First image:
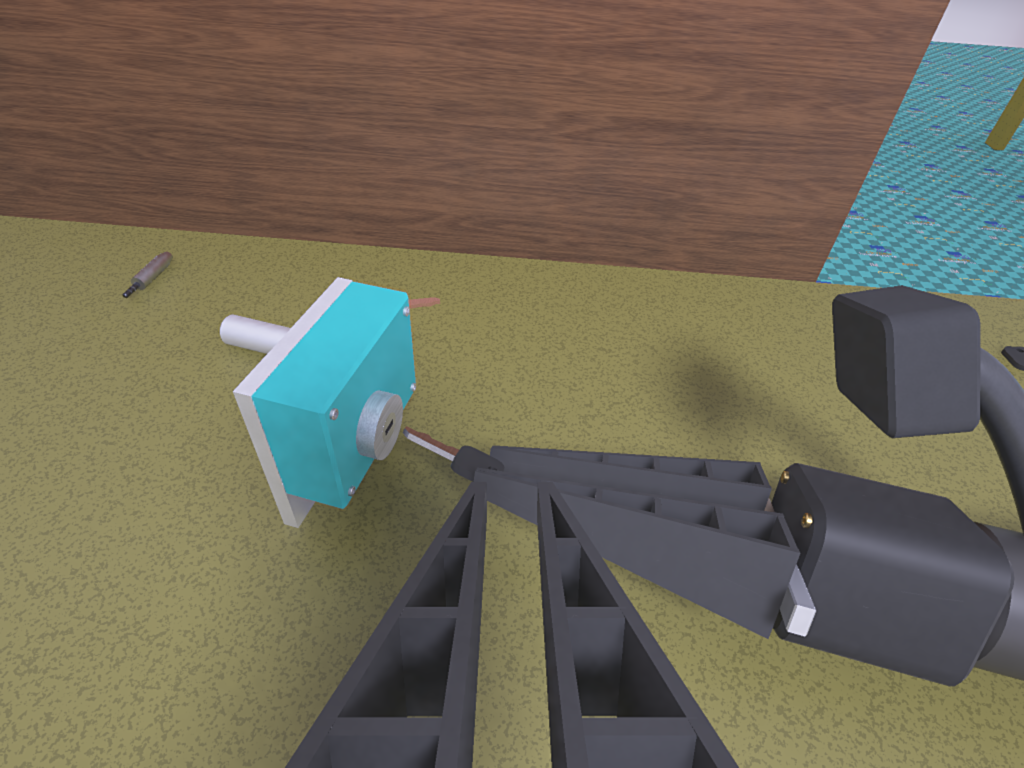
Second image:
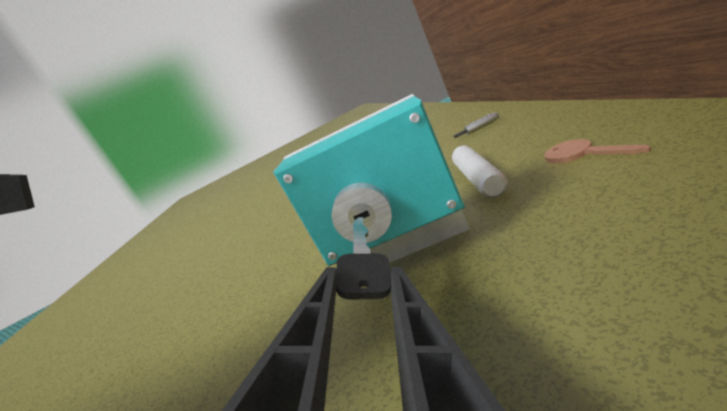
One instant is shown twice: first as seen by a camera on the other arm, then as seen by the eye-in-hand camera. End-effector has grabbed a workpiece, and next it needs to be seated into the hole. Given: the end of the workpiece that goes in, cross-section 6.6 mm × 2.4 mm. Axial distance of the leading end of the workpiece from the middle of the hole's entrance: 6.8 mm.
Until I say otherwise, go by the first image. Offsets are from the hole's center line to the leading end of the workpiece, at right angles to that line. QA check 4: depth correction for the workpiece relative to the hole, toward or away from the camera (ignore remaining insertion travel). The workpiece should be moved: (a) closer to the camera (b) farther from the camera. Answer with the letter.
b
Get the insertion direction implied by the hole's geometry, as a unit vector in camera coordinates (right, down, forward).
[-0.96, -0.22, 0.16]
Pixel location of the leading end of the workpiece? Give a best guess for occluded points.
(404, 429)
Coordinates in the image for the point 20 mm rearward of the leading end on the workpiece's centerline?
(448, 451)
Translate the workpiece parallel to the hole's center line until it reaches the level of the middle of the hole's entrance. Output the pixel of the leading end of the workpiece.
(388, 425)
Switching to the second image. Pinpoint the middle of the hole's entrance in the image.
(361, 216)
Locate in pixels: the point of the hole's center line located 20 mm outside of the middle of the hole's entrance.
(361, 234)
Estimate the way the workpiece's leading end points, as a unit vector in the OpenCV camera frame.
[-0.03, -0.58, 0.82]
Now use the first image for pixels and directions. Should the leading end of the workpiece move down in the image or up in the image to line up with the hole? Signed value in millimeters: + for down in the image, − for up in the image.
0.7
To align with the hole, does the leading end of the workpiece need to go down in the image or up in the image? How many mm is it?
0.7 mm down
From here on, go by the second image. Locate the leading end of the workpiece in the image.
(360, 219)
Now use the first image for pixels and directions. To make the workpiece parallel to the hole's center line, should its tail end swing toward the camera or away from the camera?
toward
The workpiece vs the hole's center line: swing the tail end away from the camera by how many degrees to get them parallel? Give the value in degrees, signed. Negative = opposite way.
-8
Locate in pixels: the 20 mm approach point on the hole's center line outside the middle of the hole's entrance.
(435, 438)
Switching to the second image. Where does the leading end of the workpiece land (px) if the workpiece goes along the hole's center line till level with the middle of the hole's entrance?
(360, 214)
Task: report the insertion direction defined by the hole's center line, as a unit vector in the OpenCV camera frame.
[0.00, -0.35, 0.94]
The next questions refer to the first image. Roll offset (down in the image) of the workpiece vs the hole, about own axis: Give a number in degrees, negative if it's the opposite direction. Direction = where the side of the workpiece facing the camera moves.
-26
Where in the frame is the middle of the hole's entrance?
(389, 427)
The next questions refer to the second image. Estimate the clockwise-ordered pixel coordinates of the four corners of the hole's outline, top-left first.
(352, 216), (367, 209), (370, 215), (355, 222)
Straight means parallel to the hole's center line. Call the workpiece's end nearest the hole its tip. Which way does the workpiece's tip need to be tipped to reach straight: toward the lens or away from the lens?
Away from the lens, by 15°.
